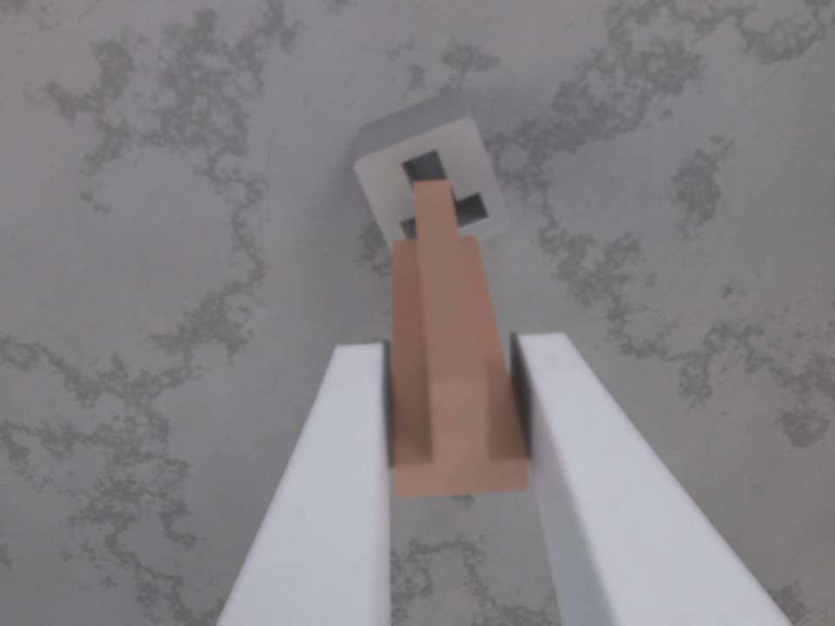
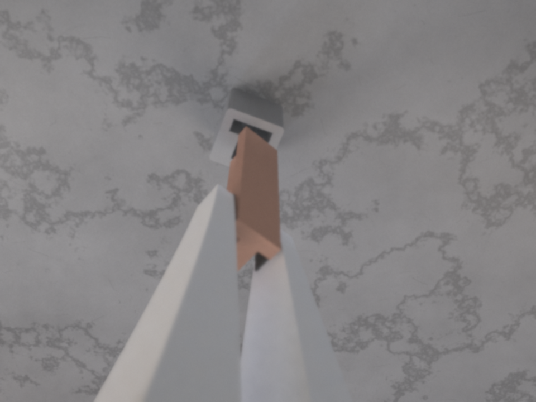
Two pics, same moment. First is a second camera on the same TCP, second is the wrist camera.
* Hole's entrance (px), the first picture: (434, 195)
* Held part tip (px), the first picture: (433, 221)
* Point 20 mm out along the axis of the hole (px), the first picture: (438, 229)
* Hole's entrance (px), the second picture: (246, 144)
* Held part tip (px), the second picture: (249, 152)
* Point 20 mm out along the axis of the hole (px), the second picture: (244, 163)
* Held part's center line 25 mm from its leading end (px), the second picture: (247, 178)
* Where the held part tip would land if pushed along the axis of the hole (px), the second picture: (249, 142)
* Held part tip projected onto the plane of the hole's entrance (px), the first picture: (431, 203)
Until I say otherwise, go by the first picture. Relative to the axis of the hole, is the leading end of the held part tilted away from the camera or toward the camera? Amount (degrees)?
1° toward
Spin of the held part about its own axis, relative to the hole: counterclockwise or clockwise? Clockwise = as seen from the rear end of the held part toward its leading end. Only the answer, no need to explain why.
Clockwise
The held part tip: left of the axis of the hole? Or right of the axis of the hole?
Left
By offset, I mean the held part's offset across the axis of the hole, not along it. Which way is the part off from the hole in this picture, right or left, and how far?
Left, 0.8 mm
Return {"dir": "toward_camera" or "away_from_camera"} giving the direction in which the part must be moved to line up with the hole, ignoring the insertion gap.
{"dir": "toward_camera"}
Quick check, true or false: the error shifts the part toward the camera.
False
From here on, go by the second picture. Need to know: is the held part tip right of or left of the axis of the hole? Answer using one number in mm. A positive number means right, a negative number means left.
1.5
